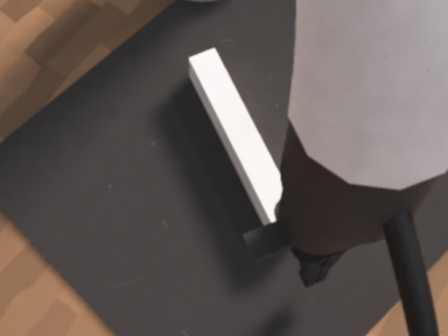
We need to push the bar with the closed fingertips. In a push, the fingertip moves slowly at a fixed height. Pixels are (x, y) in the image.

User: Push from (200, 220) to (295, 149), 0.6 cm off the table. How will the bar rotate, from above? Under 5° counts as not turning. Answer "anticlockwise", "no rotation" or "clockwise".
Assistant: anticlockwise
